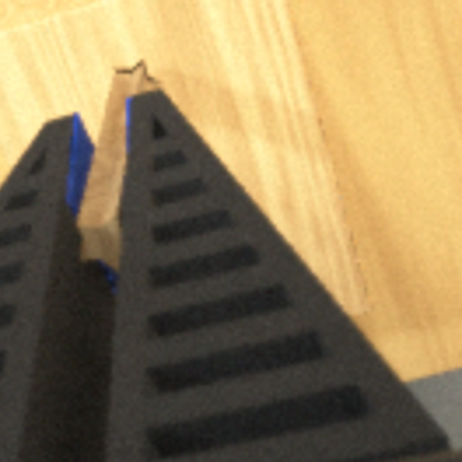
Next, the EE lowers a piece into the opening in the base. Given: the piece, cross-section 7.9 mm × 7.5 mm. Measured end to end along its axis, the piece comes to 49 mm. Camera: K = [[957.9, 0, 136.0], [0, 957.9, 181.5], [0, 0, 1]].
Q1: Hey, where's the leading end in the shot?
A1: (134, 87)
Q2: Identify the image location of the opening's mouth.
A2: (135, 82)
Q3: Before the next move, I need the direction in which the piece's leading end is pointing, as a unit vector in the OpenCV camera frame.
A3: [0.07, -0.46, 0.88]
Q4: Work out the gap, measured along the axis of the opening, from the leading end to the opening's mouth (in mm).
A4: 1.8
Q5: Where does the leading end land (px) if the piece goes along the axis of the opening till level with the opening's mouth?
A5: (135, 82)
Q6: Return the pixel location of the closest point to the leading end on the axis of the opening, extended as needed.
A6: (134, 86)
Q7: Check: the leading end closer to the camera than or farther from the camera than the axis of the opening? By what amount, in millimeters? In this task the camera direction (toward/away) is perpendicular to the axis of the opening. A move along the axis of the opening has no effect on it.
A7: 0.1 mm farther
